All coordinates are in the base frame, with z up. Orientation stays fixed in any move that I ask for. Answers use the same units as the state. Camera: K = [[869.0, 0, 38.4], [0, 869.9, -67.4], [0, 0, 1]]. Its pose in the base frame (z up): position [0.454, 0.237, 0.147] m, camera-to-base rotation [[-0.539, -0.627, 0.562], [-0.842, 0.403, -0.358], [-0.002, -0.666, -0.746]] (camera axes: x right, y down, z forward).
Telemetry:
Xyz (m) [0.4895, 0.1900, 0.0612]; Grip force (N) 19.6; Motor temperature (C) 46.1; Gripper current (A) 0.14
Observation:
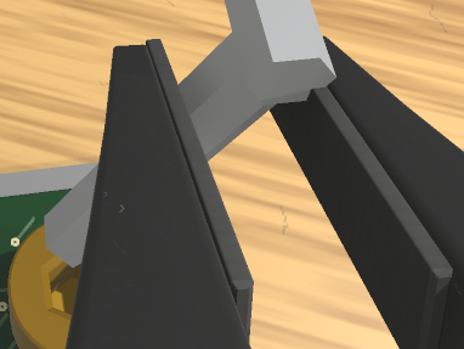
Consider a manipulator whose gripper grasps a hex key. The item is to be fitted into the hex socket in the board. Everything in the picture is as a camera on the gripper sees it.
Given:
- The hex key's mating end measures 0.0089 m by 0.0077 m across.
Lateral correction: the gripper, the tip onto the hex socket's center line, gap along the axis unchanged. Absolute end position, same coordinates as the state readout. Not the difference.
[0.4856, 0.1904, 0.0612]
